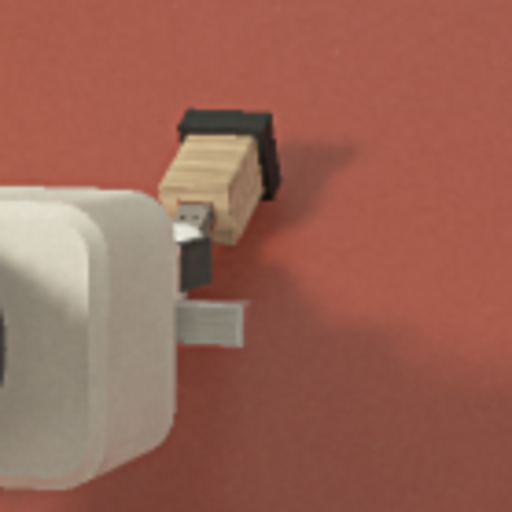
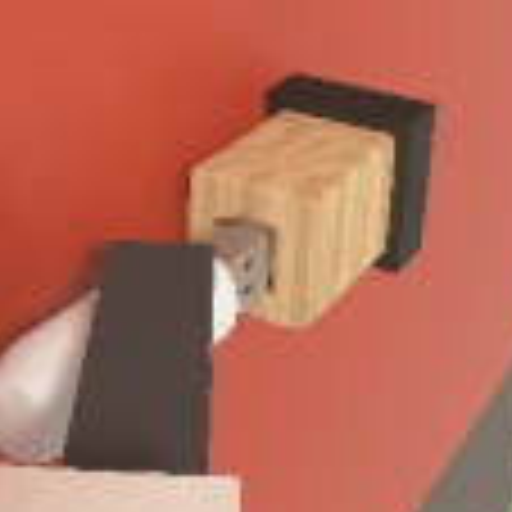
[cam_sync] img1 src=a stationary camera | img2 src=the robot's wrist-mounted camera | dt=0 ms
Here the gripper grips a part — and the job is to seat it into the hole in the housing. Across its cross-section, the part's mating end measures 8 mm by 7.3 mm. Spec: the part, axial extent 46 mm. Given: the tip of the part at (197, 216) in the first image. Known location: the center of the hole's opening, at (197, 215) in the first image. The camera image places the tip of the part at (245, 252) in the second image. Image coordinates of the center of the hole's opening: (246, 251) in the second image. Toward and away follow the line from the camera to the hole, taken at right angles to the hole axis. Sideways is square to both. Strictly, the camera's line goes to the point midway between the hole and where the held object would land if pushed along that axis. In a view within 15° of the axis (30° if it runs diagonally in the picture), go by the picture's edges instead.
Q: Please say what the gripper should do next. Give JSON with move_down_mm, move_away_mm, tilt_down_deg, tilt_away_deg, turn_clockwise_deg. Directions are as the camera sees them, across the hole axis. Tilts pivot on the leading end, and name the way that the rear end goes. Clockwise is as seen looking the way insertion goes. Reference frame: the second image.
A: {"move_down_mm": 0.0, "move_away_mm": -0.1, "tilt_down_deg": 1, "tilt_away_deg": -1, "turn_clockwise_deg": 1}
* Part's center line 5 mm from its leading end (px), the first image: (192, 227)
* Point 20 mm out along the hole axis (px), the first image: (175, 258)
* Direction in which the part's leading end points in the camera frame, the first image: [0.17, -0.58, 0.80]
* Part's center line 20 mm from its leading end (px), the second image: (156, 317)
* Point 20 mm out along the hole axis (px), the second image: (161, 318)
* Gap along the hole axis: 0.3 mm
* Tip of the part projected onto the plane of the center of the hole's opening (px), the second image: (246, 251)
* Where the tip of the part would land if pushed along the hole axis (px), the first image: (198, 215)
